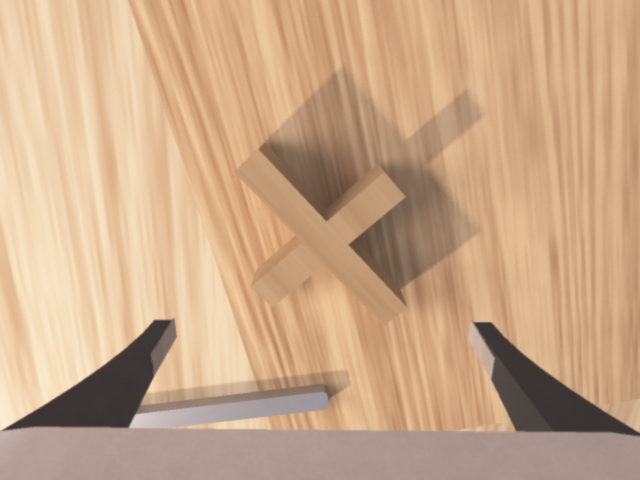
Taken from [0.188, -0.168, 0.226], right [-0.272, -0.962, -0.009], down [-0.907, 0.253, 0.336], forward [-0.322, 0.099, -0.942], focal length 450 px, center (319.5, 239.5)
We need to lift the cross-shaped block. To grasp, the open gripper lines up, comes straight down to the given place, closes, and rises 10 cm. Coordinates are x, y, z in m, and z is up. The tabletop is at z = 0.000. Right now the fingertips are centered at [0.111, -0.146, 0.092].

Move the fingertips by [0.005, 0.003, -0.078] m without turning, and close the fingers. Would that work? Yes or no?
Yes

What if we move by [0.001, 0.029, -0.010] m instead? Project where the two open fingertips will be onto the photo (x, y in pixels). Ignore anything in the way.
[111, 328] and [383, 330]

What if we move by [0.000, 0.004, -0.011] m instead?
[174, 314] and [449, 317]

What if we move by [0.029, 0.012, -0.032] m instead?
[144, 228] and [401, 230]
